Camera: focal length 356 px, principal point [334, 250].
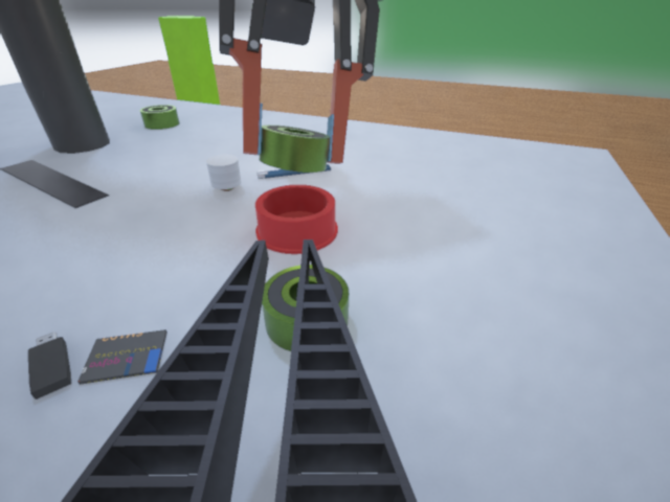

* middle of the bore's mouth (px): [295, 201]
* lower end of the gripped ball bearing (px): [292, 163]
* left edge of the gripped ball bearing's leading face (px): [258, 158]
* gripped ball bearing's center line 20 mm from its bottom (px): [296, 131]
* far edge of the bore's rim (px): [294, 187]
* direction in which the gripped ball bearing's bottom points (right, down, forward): [-0.16, 0.90, 0.41]
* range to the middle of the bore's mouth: 24.6 cm
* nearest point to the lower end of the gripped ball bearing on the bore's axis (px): [293, 164]
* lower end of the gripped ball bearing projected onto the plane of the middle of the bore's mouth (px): [295, 199]
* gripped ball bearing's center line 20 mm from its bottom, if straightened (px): [290, 132]
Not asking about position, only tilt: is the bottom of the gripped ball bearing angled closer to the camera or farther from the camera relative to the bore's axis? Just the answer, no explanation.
closer
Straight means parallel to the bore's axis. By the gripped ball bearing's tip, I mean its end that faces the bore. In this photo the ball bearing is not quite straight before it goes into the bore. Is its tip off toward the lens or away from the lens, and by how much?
Toward the lens, 10°
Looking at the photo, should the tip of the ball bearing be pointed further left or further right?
It should be pointed further right.
